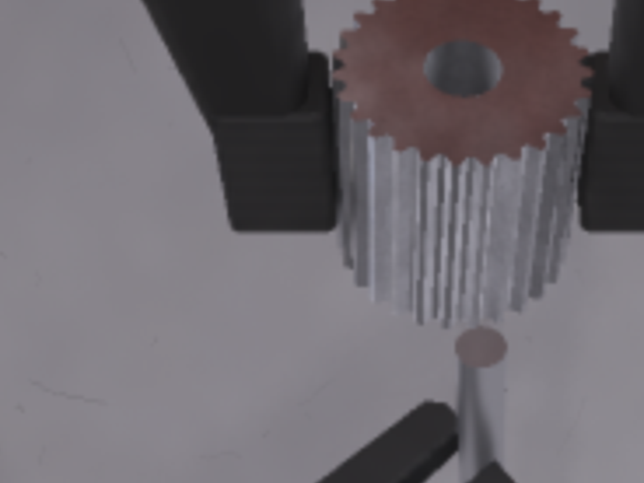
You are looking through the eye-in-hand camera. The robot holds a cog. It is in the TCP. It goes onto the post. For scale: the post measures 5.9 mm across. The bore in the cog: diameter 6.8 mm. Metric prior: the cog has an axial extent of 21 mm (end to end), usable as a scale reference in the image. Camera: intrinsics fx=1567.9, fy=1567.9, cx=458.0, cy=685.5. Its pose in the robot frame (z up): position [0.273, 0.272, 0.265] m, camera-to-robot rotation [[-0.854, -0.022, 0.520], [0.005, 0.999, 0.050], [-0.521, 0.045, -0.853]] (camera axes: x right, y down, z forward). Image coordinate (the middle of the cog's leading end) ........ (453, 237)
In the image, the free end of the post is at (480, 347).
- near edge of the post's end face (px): (481, 368)
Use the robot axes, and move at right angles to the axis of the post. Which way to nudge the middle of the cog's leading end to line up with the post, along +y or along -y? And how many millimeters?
-y, 3.8 mm
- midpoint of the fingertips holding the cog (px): (458, 201)
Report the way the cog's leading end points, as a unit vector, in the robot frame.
[0.49, 0.49, -0.72]
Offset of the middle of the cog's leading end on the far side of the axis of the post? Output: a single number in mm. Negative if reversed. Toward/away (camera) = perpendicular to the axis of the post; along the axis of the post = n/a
-4.4
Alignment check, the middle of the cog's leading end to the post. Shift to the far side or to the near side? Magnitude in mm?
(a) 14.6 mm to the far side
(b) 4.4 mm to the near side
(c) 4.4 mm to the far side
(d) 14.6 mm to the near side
c
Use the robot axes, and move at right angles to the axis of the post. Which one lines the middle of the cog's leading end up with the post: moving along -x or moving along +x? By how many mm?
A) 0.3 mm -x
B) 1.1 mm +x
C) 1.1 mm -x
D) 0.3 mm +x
C
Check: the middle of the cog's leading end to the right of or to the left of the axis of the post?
left
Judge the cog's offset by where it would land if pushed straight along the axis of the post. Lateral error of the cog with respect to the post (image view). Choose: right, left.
Left
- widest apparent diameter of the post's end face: 52 px
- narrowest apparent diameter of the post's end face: 42 px
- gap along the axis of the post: 22.5 mm
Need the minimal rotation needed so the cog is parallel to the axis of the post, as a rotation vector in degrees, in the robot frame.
[-1, 3, 1]
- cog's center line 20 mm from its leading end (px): (462, 76)
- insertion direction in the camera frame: [0.02, 0.44, 0.90]
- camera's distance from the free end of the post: 18.1 cm
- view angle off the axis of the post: 39°
